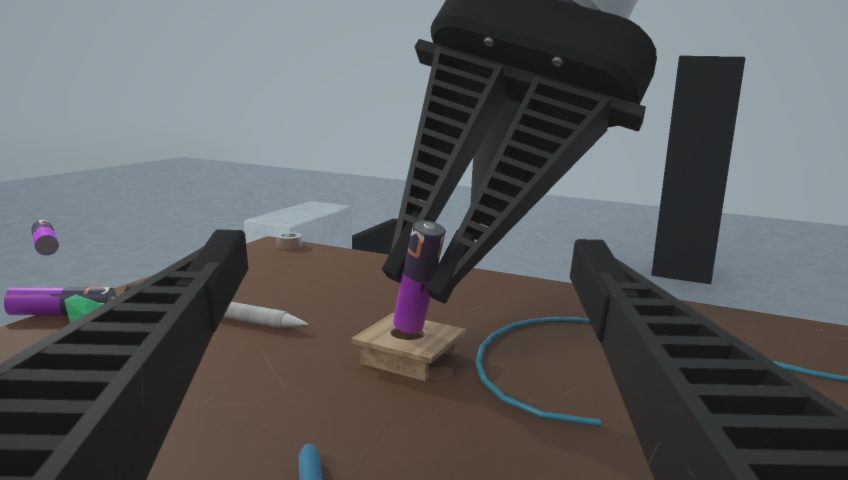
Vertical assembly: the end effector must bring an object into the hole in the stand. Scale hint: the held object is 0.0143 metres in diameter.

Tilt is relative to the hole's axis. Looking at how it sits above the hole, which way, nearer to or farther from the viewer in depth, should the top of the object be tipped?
Away from the viewer

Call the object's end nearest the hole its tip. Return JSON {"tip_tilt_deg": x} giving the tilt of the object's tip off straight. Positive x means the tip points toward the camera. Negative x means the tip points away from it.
{"tip_tilt_deg": -13}

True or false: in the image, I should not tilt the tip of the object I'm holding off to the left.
True

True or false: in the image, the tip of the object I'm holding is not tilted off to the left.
False

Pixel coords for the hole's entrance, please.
(408, 332)

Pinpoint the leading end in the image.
(408, 324)

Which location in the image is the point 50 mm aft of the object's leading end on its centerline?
(429, 227)

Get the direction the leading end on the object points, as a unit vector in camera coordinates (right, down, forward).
[-0.19, 0.87, 0.45]

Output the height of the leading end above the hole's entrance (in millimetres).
4.2 mm

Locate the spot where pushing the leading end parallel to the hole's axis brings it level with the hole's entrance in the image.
(407, 332)
